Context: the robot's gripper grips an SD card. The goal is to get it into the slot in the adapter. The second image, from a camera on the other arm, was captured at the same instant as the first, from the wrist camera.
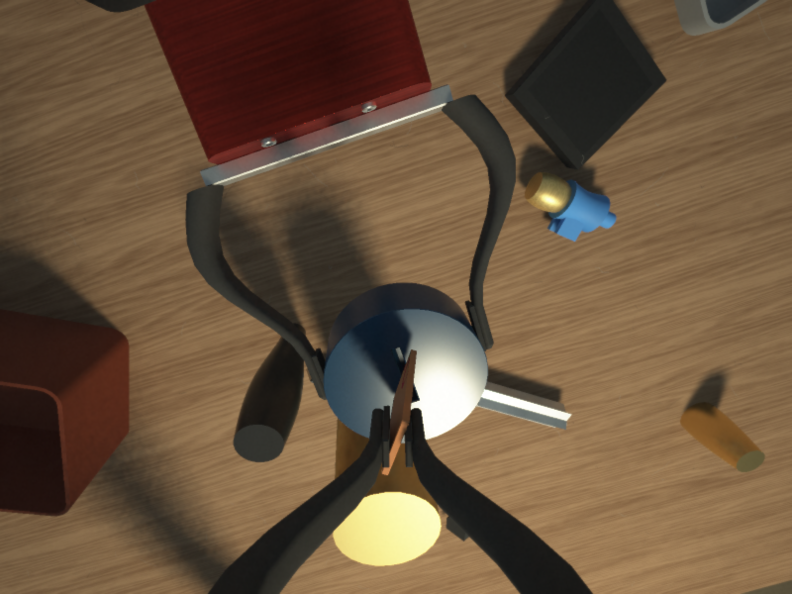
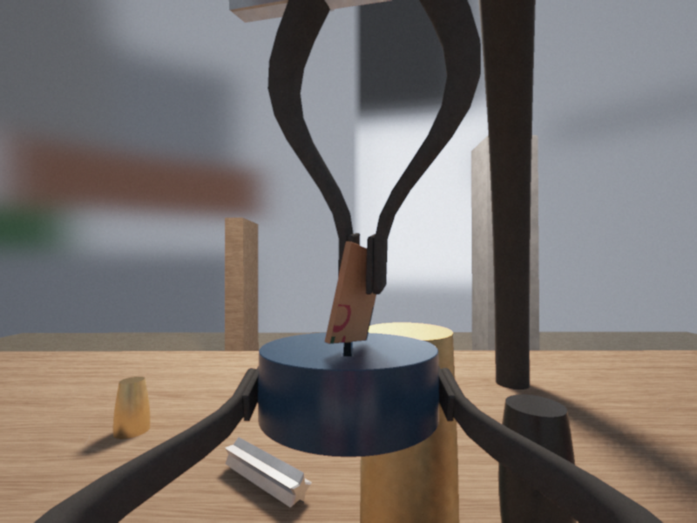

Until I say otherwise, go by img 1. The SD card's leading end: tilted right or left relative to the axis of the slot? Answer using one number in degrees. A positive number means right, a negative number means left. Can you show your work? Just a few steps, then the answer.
Leading end at (404, 375)
30 mm back along its center line: (395, 443)
If it were straight, that would be at (416, 439)
The difference has a component of 21.6 px left
At about 3.47 px/mm, that's 21.6 / 3.47 = 6.2 mm
Its tail end leans asin(6.2 / 30) = 12° that way, so its leading end points right
=> +12

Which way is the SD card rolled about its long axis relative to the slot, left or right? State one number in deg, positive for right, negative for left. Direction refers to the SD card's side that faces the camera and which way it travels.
+32

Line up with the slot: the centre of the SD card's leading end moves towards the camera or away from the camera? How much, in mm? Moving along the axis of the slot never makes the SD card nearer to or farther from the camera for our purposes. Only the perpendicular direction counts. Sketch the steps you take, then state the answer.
Img 1: leading end at (404, 375), slot at (405, 376)
Img 2: leading end at (347, 341), slot at (347, 347)
Let g be the gap along the axis, d the offset away from img 1's camera, and s the offset to the right in img 1
s ≈ -0.3 mm
In img 1 it looks -0.4 mm out along the axis: 0.61 g + 0.79 d = -0.4
In img 2 it looks 2.0 mm out along the axis: 0.98 g + 0.2 d + 0.03 s = 2.0
Solving: g = 2.6 mm, d = -2.5 mm
=> 2.5 mm away

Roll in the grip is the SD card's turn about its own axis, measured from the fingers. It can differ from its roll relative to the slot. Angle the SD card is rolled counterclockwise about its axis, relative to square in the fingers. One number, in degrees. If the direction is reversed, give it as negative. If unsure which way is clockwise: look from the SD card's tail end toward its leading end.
-15
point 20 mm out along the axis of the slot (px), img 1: (412, 414)
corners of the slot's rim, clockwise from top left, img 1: (392, 350), (399, 348), (418, 399), (411, 402)
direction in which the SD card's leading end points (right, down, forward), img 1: [0.11, -0.49, 0.87]
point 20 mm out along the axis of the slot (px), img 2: (347, 289)
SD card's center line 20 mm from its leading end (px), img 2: (359, 283)
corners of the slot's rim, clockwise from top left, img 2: (343, 340), (351, 340), (351, 356), (342, 356)
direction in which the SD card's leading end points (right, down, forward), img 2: [-0.21, 0.98, -0.04]
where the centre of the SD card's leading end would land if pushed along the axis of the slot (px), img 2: (347, 349)
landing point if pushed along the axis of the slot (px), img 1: (404, 371)
